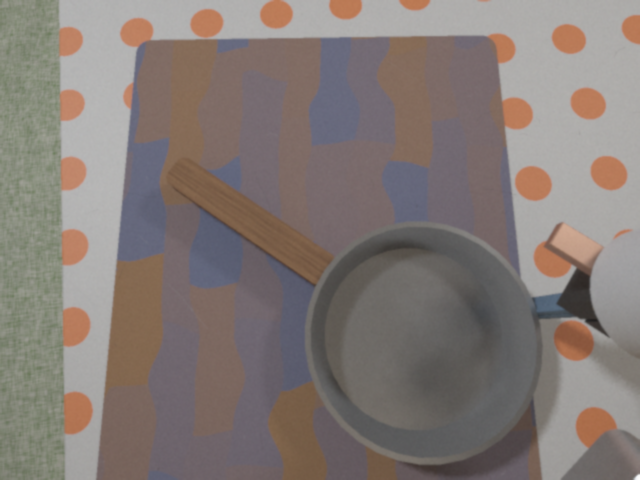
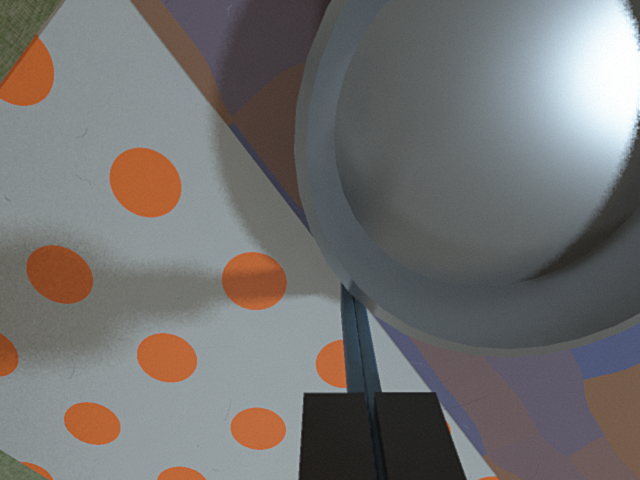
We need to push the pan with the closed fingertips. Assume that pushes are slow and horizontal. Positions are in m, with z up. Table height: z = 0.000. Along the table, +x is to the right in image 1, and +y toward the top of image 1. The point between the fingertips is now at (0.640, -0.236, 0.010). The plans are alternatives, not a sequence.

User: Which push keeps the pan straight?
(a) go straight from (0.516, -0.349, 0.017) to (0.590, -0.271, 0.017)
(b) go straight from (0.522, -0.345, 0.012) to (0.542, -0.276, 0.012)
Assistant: (b)

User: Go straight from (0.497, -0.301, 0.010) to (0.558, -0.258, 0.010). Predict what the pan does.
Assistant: It slides, and turns counterclockwise by about 15° (seen from above).

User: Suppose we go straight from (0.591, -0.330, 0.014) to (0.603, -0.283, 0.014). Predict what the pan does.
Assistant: It slides, and turns counterclockwise by about 20° (seen from above).

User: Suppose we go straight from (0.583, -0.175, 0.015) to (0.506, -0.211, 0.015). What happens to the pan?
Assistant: It slides, and turns counterclockwise by about 30° (seen from above).

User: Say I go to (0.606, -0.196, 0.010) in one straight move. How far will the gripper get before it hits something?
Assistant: About 0.003 m

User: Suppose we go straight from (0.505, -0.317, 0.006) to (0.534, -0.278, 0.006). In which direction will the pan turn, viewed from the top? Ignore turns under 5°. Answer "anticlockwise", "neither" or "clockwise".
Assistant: neither

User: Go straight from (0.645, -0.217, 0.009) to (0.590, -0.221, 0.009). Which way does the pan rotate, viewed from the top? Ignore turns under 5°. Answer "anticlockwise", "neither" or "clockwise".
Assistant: anticlockwise

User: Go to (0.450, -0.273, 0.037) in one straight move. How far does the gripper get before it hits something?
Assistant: About 0.001 m

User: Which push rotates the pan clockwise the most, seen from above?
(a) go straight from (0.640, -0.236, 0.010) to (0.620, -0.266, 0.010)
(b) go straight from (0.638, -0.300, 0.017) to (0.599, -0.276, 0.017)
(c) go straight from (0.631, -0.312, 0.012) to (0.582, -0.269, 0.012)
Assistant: (a)
